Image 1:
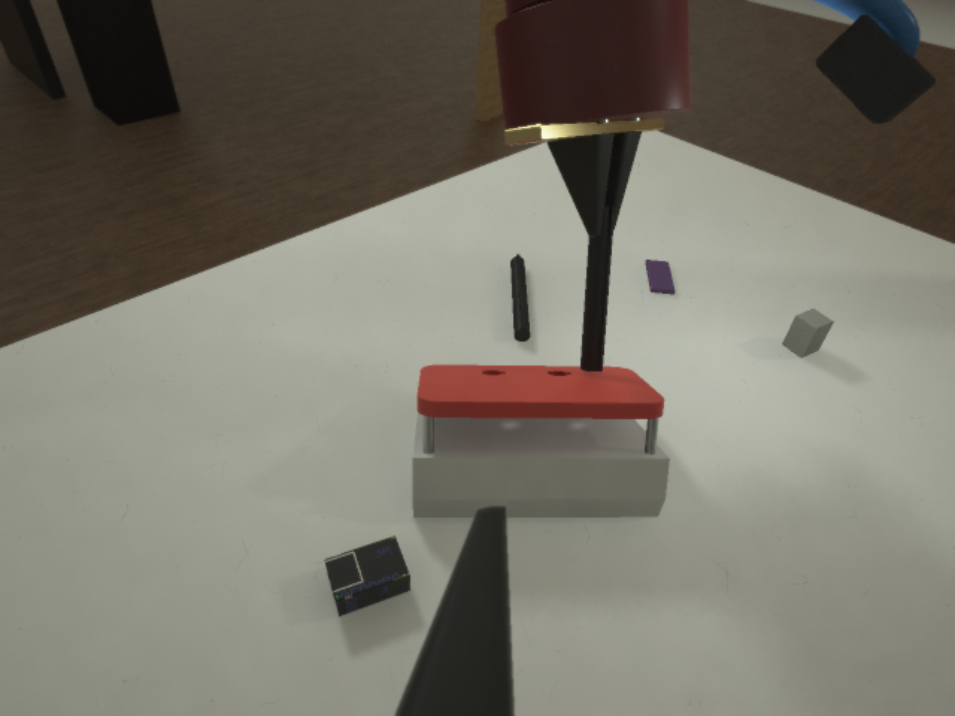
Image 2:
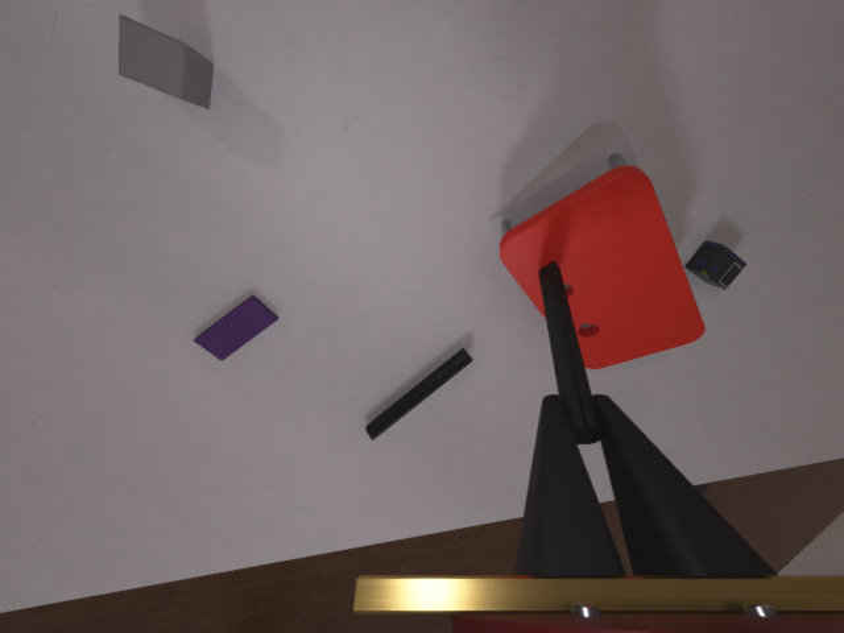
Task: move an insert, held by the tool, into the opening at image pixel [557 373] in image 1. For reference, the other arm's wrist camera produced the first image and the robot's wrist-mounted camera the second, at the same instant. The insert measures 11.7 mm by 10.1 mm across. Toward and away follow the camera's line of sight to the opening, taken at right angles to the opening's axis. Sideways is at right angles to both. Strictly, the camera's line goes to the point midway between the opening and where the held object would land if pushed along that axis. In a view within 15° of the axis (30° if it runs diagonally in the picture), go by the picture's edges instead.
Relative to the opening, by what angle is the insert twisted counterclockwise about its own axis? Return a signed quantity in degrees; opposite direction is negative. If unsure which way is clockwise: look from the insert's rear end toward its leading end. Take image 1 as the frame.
-40.3

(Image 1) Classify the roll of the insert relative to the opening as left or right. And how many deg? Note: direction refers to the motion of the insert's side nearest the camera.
40.3 degrees left

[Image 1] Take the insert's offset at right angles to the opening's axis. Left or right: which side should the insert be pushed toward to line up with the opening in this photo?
left

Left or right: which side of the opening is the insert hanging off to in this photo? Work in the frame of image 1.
right

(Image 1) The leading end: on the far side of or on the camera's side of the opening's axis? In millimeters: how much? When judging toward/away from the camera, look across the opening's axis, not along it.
2.8 mm to the far side

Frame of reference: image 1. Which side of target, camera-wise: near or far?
Far.

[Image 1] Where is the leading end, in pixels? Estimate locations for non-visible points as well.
[589, 369]

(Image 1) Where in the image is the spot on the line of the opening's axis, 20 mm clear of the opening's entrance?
[560, 335]

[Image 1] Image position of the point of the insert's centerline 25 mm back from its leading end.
[593, 321]

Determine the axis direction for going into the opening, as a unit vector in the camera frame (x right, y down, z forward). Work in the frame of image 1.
[-0.03, 0.97, 0.24]

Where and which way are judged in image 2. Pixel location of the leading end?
[549, 273]

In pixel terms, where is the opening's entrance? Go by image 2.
[562, 292]

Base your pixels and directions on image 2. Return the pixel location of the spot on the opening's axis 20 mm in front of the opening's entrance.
[568, 319]

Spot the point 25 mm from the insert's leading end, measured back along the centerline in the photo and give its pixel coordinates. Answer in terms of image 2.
[556, 308]

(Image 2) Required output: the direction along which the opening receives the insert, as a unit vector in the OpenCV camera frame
[0.14, -0.70, 0.70]

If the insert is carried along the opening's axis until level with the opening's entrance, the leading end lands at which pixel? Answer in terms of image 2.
[548, 269]

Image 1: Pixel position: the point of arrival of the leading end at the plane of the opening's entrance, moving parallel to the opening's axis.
[589, 373]

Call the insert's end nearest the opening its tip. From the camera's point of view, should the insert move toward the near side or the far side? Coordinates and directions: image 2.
Toward the far side.

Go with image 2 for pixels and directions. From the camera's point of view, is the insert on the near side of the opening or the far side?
The near side.
